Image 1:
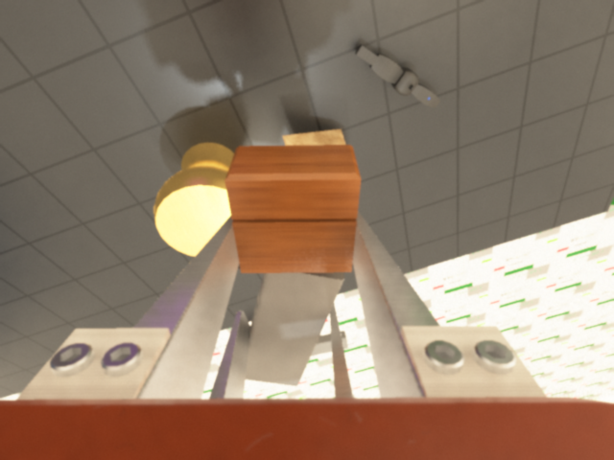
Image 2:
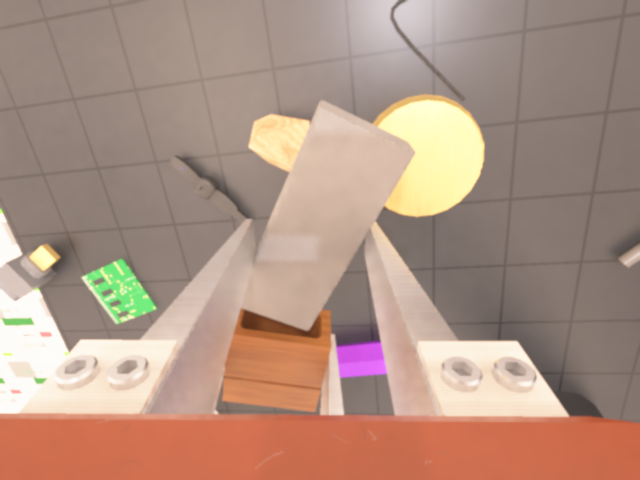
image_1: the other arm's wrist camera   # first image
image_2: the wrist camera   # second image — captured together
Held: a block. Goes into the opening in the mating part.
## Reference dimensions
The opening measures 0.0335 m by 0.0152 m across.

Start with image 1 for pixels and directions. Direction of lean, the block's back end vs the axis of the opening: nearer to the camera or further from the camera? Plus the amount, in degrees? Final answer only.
2° nearer
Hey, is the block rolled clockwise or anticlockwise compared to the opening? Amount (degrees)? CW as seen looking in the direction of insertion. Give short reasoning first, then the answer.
Across its tip, its midline runs from (268, 255) to (343, 269)
Matched to the opening, that would run from (268, 255) to (343, 269)
So it's rolled about 0°
So: 0°
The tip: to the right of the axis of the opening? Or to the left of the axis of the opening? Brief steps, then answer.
Tip at (306, 262), opening at (296, 252)
Gap along the axis ≈ 6.2 mm
Pushed straight in, it lands at (306, 251)
Its miss has a component of 9.7 px to the right
Scale that way ≈ 2.49 px/mm
Offset = 9.7 / 2.49 = 3.9 mm
So: right
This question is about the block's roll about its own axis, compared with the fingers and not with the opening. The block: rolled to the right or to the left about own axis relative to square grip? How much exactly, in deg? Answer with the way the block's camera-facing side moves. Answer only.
1° right
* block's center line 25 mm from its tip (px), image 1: (293, 303)
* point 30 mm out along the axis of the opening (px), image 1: (298, 301)
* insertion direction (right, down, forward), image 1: [-0.01, -0.78, -0.63]
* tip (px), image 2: (275, 307)
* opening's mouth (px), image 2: (282, 321)
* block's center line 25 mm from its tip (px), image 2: (298, 262)
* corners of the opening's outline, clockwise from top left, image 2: (245, 304), (321, 315), (321, 339), (238, 328)
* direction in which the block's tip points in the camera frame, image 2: [-0.41, 0.77, 0.48]
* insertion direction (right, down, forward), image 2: [-0.16, 0.86, 0.48]
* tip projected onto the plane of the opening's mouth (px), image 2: (273, 319)
